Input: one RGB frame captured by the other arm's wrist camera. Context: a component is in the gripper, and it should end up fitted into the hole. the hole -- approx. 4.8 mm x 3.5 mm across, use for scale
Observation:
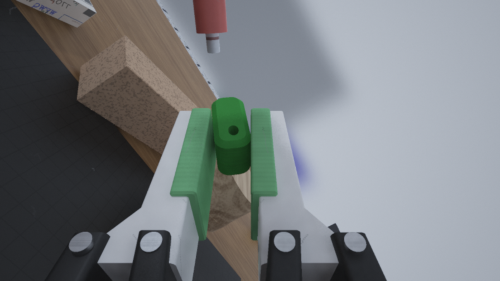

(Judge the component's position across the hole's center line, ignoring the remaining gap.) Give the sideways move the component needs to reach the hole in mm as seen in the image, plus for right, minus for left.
+4.1 mm
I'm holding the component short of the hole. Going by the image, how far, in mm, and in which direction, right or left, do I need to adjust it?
4.1 mm, right
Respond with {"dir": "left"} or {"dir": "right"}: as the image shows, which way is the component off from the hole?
{"dir": "left"}
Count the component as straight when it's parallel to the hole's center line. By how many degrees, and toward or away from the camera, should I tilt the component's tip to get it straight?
20 degrees, away from the camera.
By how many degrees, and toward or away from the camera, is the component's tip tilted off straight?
20 degrees, toward the camera.
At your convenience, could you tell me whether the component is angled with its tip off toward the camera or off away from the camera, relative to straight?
Toward
